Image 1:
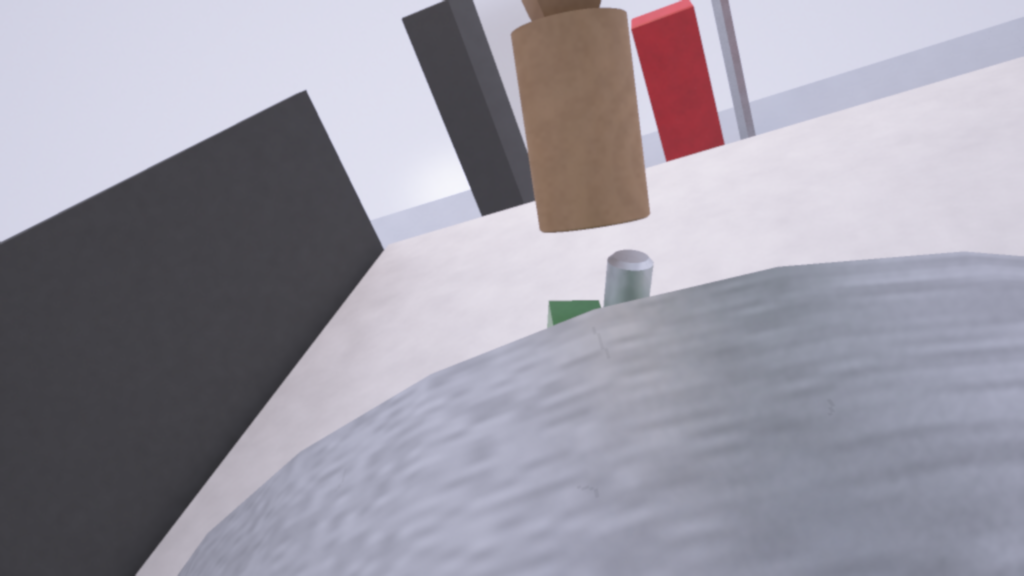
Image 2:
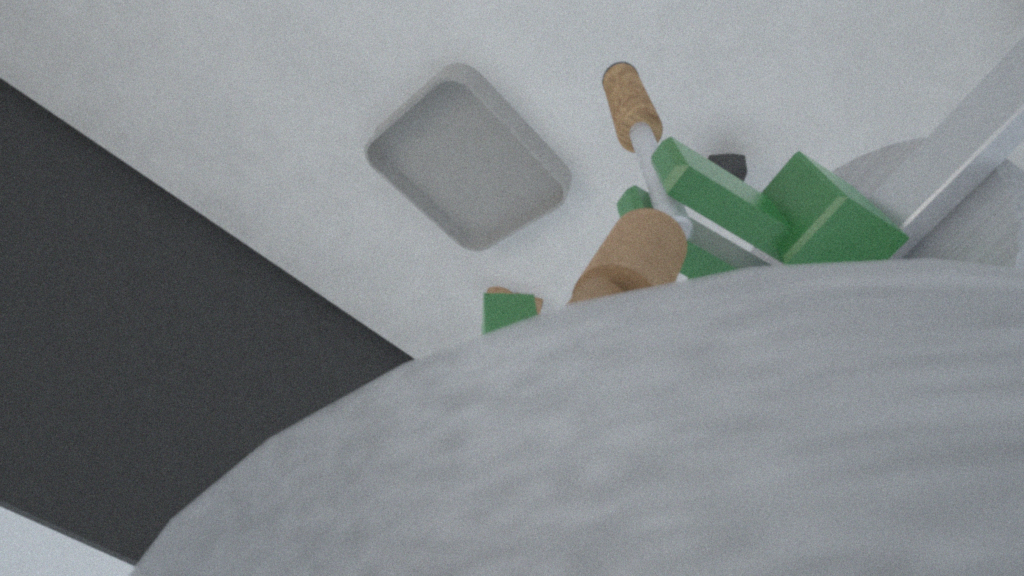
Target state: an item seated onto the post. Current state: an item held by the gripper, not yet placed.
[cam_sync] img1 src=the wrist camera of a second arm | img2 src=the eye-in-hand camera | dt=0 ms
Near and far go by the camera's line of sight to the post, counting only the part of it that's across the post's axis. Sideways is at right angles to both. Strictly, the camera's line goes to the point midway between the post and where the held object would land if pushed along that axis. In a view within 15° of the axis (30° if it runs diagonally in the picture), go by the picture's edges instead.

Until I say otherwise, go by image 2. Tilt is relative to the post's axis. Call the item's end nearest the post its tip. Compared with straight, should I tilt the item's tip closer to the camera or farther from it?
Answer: Closer to the camera.
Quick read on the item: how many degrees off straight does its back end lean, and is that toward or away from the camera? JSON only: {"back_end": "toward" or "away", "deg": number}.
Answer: {"back_end": "toward", "deg": 8}
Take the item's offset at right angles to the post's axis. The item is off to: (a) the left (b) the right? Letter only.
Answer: a
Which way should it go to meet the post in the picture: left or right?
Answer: Right
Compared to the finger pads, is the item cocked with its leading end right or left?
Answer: right
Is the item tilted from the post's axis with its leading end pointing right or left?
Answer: right
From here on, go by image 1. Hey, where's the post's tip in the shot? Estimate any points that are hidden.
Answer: (630, 256)
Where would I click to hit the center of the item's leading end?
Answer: (594, 223)
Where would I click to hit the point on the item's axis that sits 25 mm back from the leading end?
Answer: (567, 17)
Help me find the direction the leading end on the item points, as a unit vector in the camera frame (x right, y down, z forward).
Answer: [0.15, 0.97, 0.18]
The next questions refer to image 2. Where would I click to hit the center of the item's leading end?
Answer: (648, 244)
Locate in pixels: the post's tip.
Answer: (678, 231)
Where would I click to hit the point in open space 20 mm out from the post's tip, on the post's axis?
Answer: (698, 284)
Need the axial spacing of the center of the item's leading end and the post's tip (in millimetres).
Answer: 3 mm
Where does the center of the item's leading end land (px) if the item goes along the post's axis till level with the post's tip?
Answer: (646, 237)
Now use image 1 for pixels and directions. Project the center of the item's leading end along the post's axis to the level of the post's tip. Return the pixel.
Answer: (593, 243)
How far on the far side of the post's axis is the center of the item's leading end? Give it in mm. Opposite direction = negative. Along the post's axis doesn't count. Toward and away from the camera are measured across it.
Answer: 3
